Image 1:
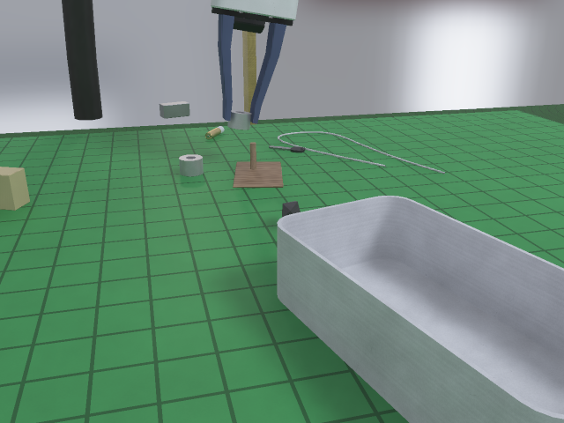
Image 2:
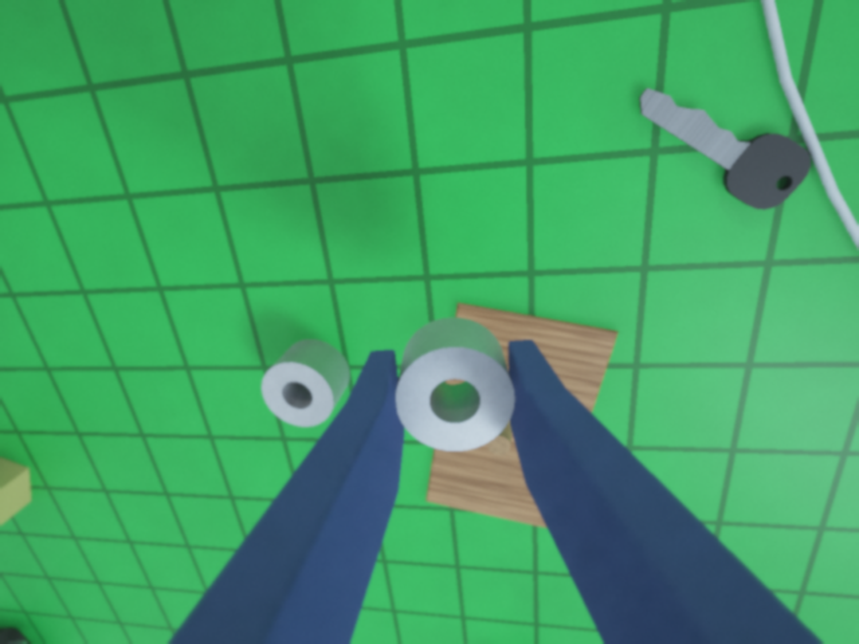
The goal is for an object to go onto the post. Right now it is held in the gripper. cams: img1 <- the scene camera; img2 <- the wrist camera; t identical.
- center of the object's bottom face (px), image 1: (238, 127)
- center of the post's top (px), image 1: (253, 143)
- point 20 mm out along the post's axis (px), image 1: (252, 125)
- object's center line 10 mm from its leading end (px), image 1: (239, 119)
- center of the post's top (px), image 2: (499, 445)
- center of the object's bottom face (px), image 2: (453, 364)
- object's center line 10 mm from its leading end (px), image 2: (454, 383)
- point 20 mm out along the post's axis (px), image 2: (496, 493)
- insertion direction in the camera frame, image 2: [0.17, -0.41, 0.90]
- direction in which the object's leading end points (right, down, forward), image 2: [0.02, -0.36, 0.93]
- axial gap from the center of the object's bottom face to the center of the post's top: 10.7 mm
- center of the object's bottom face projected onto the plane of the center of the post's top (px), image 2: (457, 346)
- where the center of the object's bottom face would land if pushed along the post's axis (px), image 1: (238, 136)
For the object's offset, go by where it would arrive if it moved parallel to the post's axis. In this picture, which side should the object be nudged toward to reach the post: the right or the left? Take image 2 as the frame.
It should be nudged toward the right.
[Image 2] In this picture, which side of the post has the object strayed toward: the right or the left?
It has strayed toward the left.
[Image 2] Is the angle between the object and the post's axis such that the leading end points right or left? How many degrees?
left, 8°
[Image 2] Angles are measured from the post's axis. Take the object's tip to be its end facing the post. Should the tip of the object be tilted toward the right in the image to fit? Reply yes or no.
yes
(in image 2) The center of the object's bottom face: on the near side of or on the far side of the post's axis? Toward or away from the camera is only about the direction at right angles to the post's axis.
near side
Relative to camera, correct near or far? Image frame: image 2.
Far
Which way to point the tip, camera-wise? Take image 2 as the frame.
Toward the camera.
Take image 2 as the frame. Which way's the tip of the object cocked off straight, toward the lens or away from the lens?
Away
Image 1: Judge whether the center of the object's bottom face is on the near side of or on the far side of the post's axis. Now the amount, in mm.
far side, 31.7 mm
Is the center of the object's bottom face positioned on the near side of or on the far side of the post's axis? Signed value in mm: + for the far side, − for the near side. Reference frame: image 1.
+31.7
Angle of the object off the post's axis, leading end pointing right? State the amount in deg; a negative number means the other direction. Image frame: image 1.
-8
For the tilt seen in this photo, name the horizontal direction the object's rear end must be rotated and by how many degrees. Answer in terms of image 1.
Left, 8°
